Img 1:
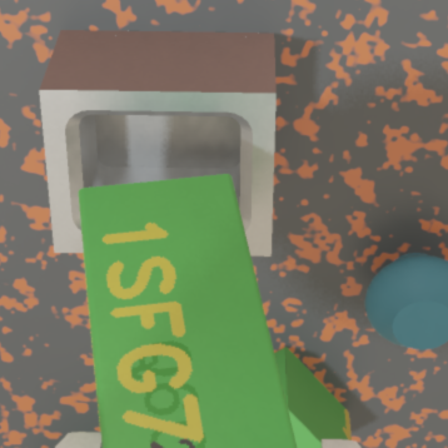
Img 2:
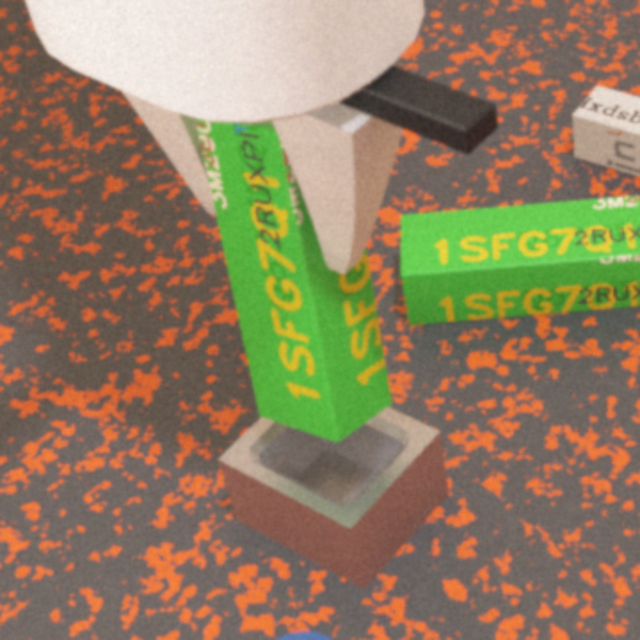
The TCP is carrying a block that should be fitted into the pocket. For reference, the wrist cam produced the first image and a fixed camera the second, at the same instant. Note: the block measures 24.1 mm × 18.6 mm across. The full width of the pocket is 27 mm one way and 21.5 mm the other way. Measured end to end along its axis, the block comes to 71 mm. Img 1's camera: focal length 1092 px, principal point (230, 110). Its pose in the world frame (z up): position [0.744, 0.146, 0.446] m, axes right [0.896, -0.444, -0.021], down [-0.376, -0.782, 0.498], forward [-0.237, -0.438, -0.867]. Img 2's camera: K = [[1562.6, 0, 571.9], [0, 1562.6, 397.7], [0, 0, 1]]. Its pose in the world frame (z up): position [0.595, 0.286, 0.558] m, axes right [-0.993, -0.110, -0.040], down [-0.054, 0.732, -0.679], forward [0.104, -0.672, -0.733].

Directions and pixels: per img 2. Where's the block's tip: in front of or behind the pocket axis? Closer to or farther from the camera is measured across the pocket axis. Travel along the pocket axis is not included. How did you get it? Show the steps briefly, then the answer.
Img 2: tip at (326, 409), pocket at (329, 445)
Img 1: tip at (156, 220), pocket at (160, 176)
Let g be the gap along the axis, d the offset away from img 2's camera, and s the offset to the right in img 2
s ≈ 1.0 mm
In img 2 it looks 7.9 mm out along the axis: 0.67 g + 0.74 d = 7.9
In img 1 it looks 0.4 mm across the axis (right is positive): 0.84 d - 0.55 s = 0.4
Solving: g = 10.5 mm, d = 1.1 mm
Answer: Behind

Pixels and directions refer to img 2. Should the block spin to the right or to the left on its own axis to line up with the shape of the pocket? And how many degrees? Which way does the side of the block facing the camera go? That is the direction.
Right, 1°

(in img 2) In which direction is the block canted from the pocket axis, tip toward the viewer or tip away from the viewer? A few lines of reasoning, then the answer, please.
If it were straight, the block would be seen about 44° from end-on
It's seen about 60° from end-on
Its tail end leans 60 - 44 = 16° away from the viewer, so its tip points toward the viewer
Answer: Toward
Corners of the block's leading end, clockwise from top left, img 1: (77, 187), (231, 172), (227, 250), (84, 266)
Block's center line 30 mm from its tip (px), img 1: (181, 377)
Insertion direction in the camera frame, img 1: [0.02, -0.50, 0.87]
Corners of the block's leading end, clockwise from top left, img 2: (258, 416), (314, 378), (394, 403), (338, 443)
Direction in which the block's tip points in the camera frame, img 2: [0.08, 0.86, 0.51]
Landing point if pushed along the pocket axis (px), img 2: (333, 440)
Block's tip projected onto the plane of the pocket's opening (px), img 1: (161, 184)
